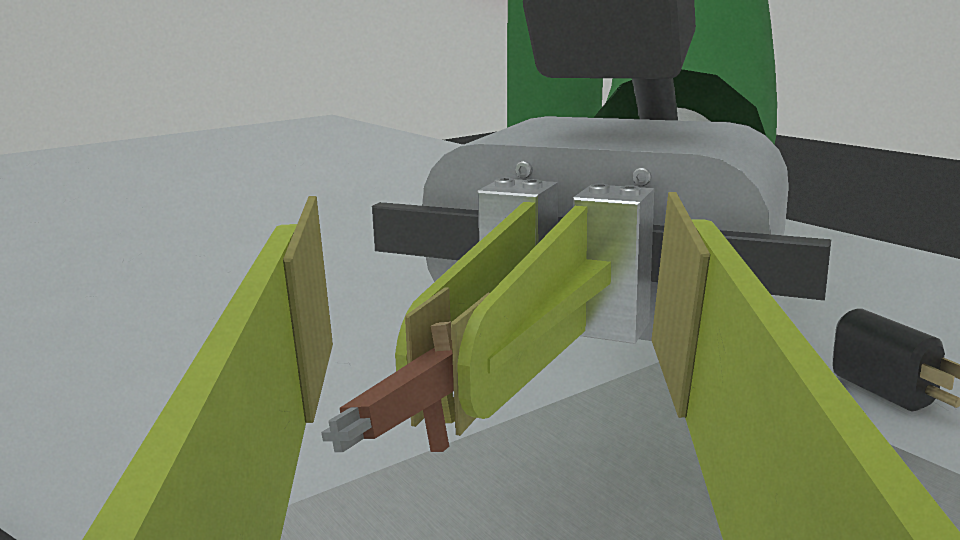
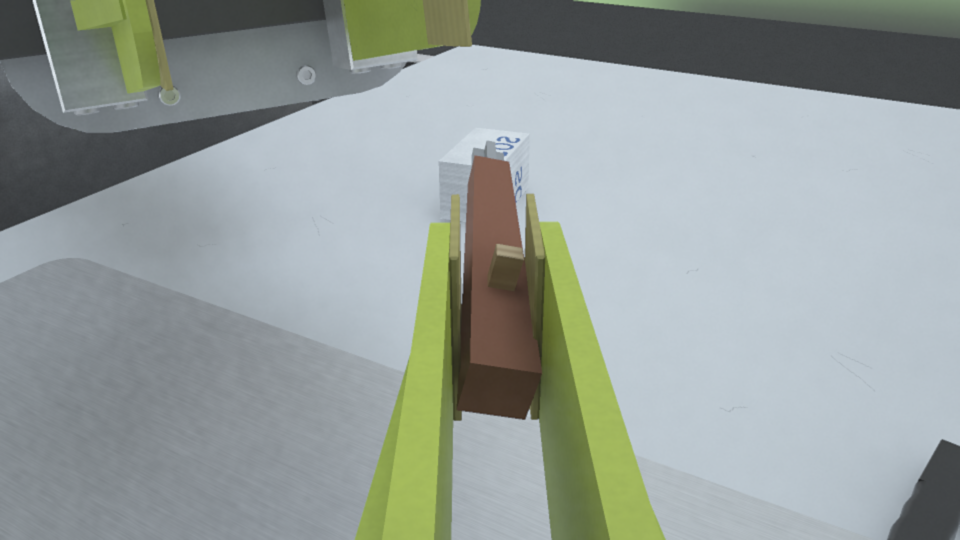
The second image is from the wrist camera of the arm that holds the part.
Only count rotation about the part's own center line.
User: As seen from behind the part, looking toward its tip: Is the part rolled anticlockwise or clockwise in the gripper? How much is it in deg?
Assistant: 13 degrees clockwise

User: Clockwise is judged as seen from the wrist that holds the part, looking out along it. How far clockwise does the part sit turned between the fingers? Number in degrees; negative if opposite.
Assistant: 13
